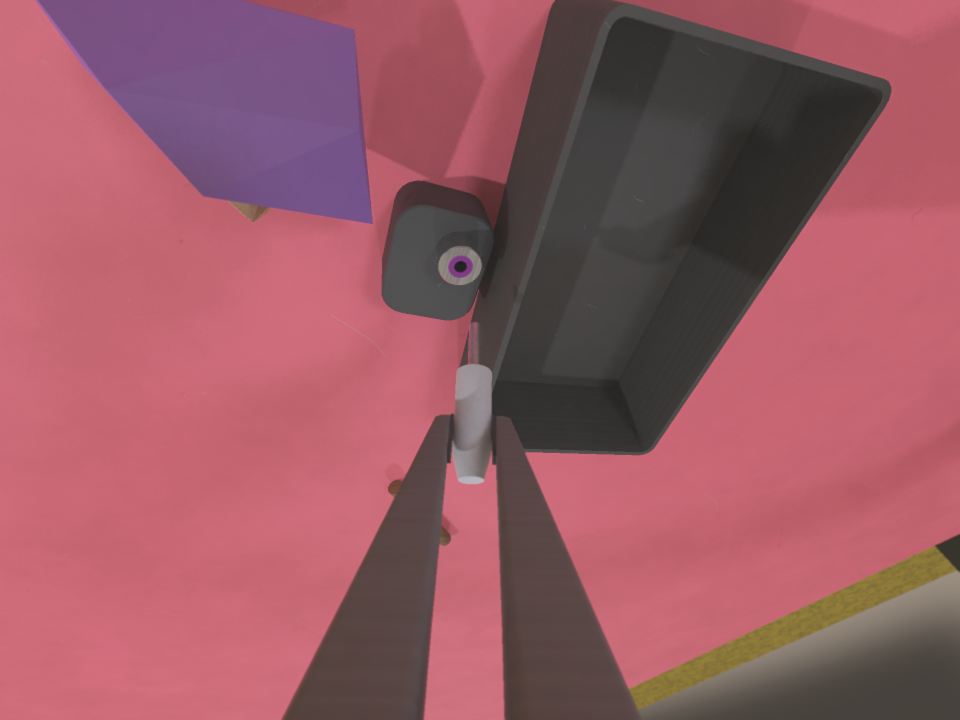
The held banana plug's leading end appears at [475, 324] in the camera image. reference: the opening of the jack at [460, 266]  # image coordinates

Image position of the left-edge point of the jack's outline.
[454, 268]
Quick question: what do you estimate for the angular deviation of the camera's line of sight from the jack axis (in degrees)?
30
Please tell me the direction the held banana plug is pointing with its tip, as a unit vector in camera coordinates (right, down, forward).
[0.02, -0.86, 0.51]
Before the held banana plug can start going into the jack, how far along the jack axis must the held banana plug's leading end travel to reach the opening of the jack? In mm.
28.4 mm
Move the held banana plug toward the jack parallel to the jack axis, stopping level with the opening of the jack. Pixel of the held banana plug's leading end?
[464, 278]
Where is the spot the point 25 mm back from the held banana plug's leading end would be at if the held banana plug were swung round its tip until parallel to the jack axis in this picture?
[487, 376]
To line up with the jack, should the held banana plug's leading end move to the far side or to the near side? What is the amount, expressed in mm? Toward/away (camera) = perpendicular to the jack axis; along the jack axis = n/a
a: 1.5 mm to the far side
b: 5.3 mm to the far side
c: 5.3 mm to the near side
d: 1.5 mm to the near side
c
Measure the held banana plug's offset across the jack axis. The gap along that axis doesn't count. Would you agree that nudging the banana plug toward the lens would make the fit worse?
No
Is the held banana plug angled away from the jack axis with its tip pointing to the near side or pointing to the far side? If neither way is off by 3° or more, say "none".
near side
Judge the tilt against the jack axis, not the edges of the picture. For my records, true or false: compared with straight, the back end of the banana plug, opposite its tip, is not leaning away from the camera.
False
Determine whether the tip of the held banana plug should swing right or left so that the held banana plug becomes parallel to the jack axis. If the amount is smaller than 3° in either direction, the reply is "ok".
left
